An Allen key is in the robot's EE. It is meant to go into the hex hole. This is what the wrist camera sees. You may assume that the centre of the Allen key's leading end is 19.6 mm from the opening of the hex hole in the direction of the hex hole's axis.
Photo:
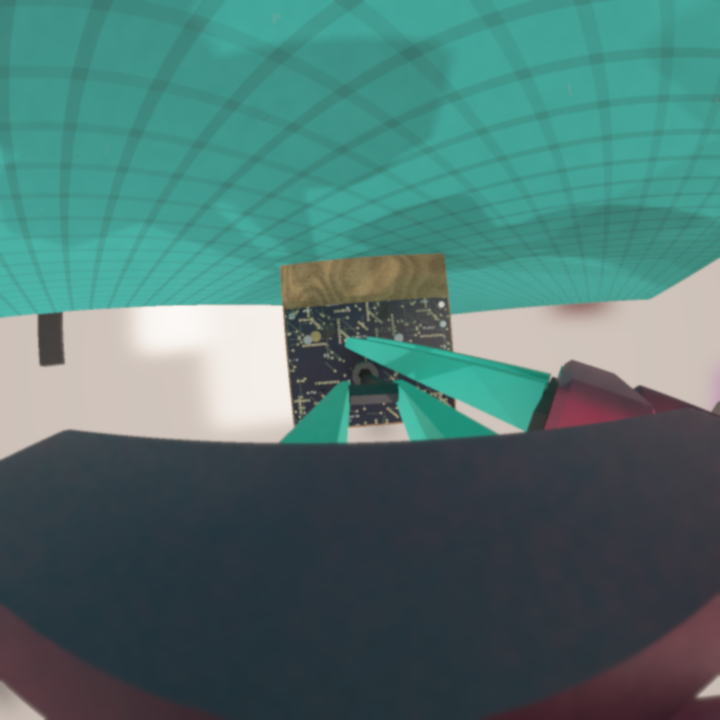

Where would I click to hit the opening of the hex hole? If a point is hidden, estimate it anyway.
(365, 375)
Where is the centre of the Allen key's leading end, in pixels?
(367, 381)
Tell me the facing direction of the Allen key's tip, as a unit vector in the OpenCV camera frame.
[-0.15, -0.07, 0.99]
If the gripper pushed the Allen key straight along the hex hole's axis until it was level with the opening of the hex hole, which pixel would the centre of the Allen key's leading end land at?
(366, 378)
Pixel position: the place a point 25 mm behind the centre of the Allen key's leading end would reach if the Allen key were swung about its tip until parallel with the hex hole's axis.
(368, 386)
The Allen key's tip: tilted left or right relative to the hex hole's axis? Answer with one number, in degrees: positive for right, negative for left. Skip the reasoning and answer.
-9
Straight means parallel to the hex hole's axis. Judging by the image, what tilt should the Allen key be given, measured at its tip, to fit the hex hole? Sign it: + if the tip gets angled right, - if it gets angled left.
9°
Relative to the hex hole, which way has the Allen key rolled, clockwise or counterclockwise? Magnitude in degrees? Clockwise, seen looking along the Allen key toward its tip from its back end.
3 degrees clockwise
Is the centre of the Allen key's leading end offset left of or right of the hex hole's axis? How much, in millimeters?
1.0 mm right
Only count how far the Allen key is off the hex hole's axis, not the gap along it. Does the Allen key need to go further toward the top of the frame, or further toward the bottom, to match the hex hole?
Further toward the top
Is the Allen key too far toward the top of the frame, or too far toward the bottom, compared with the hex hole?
Too far toward the bottom
